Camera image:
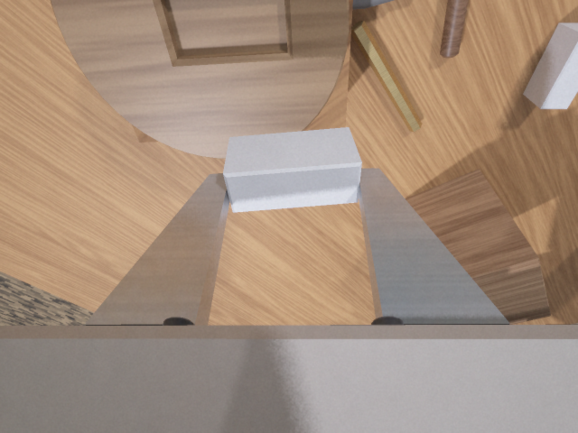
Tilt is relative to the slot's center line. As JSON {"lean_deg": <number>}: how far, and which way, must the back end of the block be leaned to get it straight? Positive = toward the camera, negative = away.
{"lean_deg": -2}
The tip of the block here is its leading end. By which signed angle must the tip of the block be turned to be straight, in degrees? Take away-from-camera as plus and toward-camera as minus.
-2°
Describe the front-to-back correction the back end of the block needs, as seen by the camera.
Leaning away from the camera
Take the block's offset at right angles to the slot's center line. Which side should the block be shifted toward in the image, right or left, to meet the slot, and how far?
Left, 32.0 mm
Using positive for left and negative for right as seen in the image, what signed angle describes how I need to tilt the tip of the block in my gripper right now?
-4°
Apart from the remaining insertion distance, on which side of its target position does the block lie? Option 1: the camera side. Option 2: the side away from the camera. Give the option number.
2
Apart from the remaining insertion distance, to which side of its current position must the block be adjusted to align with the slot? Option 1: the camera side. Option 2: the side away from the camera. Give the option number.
1
